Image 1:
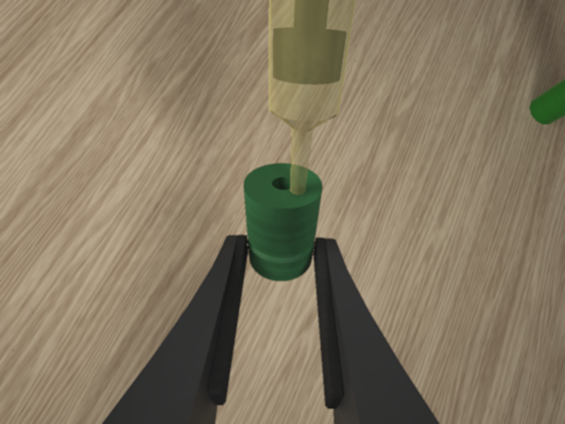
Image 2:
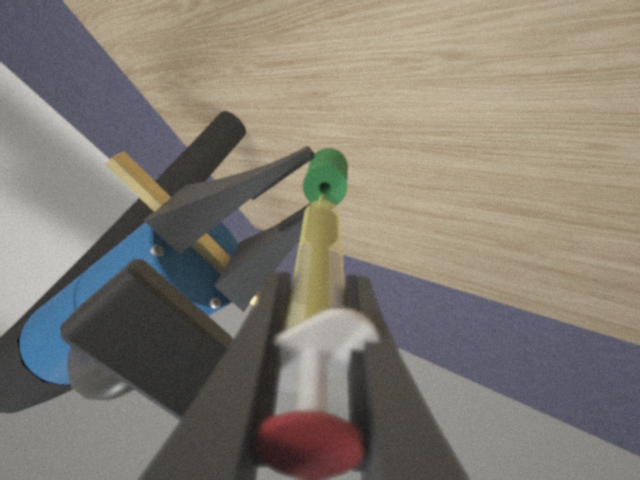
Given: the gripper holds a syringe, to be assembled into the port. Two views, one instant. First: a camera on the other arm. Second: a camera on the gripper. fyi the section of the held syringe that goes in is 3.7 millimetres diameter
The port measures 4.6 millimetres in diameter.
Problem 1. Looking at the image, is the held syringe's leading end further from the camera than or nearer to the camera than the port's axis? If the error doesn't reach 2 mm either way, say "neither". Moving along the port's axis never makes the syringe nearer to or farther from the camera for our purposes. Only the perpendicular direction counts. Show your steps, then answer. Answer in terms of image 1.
Image 1: tip at (297, 190), port at (283, 183)
Image 2: tip at (323, 198), port at (324, 187)
Let g be the gap along the axis, d the offset away from image 1's camera, and s the offset to the right in image 1
s ≈ 3.0 mm
In image 1 it looks -1.3 mm out along the axis: 0.82 g + 0.57 d - 0.02 s = -1.3
In image 2 it looks 3.7 mm out along the axis: 0.39 g - 0.64 d + 0.66 s = 3.7
Solving: g = 0.3 mm, d = -2.5 mm
Answer: nearer
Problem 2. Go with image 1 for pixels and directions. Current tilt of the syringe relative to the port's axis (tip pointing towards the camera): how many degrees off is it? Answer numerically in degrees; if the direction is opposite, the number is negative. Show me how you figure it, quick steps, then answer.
If it were straight, the syringe would be seen about 54° from end-on
It's seen about 58° from end-on
Its back end leans 58 - 54 = 4° further from the camera, so its tip points nearer to the camera
Answer: 4
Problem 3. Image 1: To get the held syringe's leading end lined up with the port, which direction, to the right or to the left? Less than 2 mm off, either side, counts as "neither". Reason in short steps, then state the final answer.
Tip at (297, 190), port at (283, 183)
Gap along the axis ≈ 0.2 mm
Pushed straight in, it lands at (297, 191)
Its miss has a component of 14.9 px to the right
Scale that way ≈ 4.98 px/mm
Offset = 14.9 / 4.98 = 3.0 mm
Answer: left
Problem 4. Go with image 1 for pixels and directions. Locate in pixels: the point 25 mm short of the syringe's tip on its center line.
(308, 42)
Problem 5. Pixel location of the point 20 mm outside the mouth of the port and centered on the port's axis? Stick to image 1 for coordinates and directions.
(286, 78)
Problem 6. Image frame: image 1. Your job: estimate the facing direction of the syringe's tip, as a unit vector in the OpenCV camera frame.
[-0.03, 0.80, 0.59]
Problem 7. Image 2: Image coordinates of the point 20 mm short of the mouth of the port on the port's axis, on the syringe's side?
(319, 213)
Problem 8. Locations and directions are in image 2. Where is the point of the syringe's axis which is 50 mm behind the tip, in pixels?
(318, 282)
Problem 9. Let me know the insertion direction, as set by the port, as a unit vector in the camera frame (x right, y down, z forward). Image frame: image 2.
[0.09, -0.53, 0.85]
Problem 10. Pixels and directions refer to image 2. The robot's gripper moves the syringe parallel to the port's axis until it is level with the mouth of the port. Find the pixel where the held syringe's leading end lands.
(323, 197)
